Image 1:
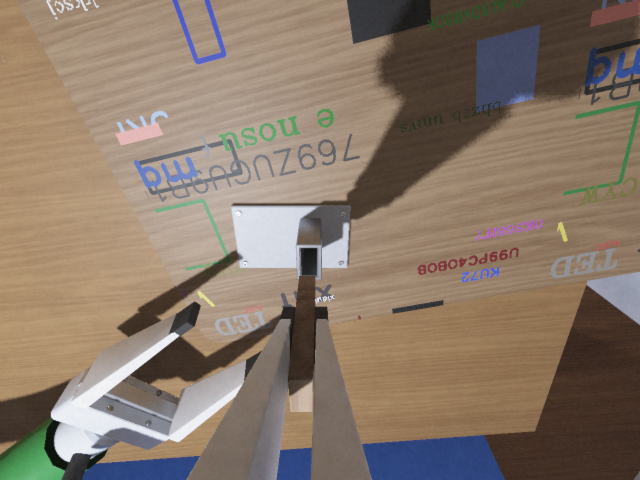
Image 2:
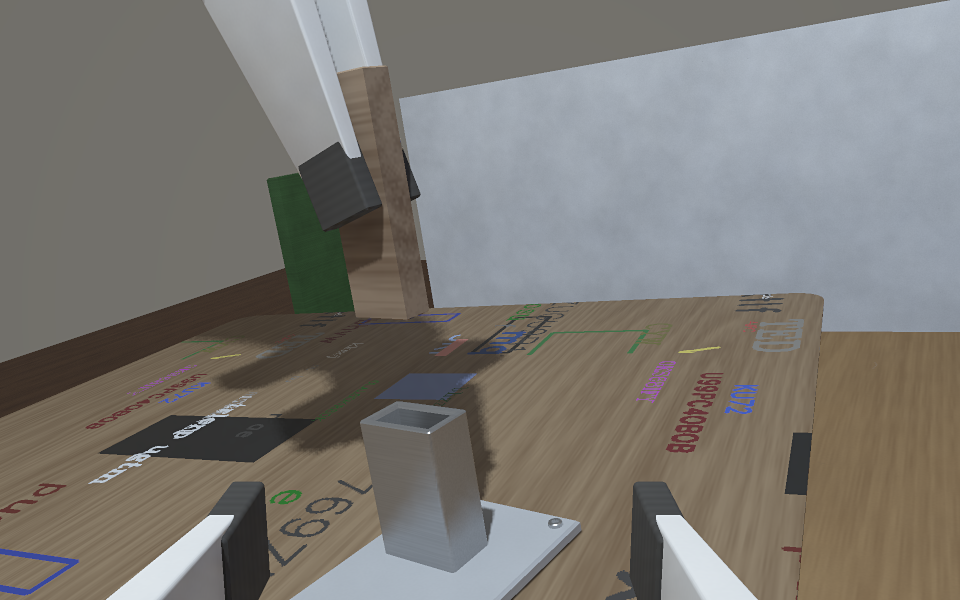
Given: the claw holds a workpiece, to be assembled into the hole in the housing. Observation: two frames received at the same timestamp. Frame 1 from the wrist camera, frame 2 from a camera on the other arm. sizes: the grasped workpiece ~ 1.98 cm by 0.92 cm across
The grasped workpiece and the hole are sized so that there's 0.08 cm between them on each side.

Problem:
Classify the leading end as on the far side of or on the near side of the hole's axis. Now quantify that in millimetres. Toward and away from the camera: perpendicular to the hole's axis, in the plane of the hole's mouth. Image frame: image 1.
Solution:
Near side, 0.7 mm
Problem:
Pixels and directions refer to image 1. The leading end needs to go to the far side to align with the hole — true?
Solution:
Yes
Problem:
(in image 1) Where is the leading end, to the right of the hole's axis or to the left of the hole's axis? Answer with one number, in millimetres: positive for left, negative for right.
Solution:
-0.1
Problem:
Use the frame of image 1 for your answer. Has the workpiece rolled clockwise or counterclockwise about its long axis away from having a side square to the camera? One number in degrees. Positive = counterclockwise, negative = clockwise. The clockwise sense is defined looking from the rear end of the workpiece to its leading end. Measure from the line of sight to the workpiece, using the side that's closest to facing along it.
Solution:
4
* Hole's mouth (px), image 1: (309, 262)
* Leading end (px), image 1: (307, 289)
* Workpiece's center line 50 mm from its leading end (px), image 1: (303, 361)
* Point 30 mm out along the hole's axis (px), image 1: (307, 290)
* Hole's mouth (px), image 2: (412, 415)
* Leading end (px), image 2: (392, 314)
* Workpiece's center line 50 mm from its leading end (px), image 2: (359, 134)
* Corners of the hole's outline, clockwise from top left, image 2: (372, 418), (397, 405), (452, 412), (427, 427)
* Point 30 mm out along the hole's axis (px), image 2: (394, 315)
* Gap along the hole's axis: 30.2 mm
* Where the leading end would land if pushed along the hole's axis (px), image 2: (410, 415)
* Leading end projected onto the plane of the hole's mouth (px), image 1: (309, 261)
